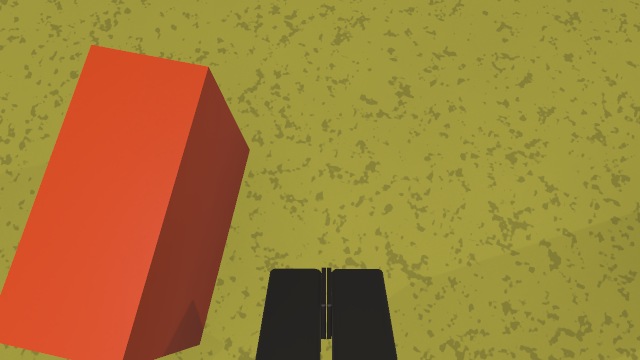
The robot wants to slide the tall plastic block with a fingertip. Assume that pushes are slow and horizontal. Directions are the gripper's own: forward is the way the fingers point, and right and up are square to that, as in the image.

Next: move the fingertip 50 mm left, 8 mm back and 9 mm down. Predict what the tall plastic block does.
It slides, and turns clockwise by about 30° (seen from above).

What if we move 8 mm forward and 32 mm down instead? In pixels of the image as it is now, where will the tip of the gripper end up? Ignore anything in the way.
(325, 350)

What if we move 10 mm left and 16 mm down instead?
(291, 330)
